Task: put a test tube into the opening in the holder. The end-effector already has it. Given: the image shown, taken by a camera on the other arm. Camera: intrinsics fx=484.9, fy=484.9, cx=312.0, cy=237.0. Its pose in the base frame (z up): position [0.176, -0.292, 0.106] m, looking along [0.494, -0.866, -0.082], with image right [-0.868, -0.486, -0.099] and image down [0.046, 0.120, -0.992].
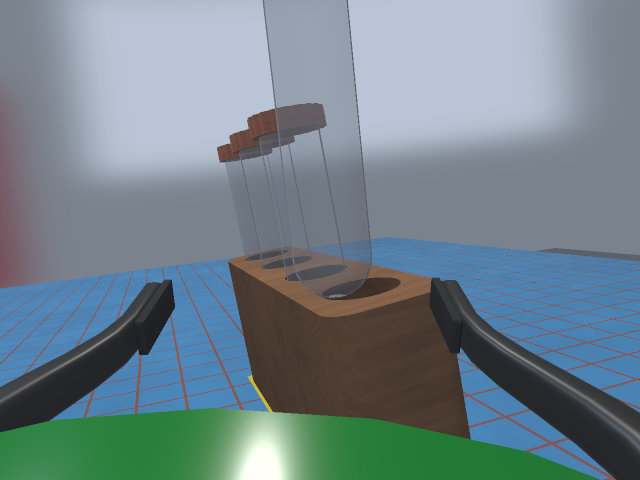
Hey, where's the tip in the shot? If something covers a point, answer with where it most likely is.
(336, 296)
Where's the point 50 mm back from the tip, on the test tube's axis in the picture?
(318, 131)
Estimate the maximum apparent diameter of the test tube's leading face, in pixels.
16 px
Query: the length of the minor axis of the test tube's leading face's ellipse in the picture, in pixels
4 px
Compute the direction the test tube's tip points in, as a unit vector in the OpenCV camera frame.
[0.11, 0.99, 0.13]
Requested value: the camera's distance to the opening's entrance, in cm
15.7 cm
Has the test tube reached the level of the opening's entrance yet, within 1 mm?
Yes
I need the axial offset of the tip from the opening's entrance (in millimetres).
0.3 mm
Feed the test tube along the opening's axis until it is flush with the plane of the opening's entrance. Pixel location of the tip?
(336, 297)
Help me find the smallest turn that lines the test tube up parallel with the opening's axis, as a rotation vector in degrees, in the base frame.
[-2, 4, 0]
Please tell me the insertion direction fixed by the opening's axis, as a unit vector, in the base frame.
[-0.06, -0.07, -1.00]
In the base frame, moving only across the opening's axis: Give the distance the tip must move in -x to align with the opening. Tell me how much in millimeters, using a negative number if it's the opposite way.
+4.1
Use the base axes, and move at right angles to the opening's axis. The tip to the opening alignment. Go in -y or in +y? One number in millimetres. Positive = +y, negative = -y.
-9.5
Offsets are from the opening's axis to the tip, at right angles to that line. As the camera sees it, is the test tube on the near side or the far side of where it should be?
the near side
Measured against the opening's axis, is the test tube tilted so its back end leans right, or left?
Right
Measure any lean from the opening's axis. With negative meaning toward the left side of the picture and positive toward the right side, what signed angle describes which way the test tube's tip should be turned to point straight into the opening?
+5°
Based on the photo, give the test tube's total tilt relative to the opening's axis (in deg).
5°
